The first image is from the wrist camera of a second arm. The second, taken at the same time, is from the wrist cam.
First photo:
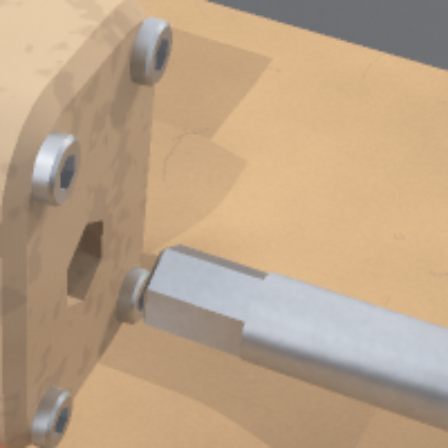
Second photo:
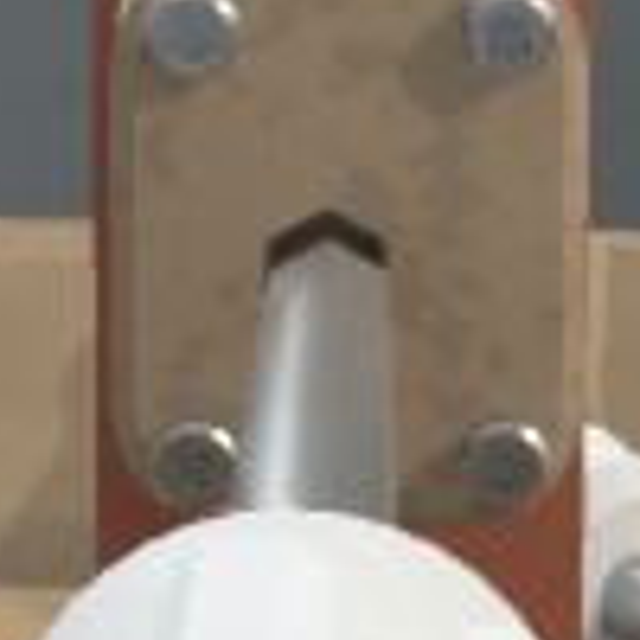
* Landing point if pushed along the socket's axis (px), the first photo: (85, 260)
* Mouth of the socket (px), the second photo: (326, 276)
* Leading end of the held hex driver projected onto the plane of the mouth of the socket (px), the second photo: (326, 271)
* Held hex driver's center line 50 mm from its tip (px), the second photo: (308, 568)
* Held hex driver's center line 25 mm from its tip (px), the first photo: (418, 370)
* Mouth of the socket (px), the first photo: (85, 263)
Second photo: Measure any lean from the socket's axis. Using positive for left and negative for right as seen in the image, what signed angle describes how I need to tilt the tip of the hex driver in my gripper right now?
3°
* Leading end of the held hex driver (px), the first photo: (157, 282)
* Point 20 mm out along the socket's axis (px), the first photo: (286, 324)
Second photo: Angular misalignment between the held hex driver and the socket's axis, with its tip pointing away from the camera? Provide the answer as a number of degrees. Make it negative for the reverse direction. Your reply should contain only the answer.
0
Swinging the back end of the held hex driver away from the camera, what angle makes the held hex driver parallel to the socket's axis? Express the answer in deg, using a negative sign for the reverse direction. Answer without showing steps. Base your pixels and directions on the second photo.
0
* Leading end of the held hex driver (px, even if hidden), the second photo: (328, 301)
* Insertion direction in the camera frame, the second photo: [0.00, -0.17, 0.99]
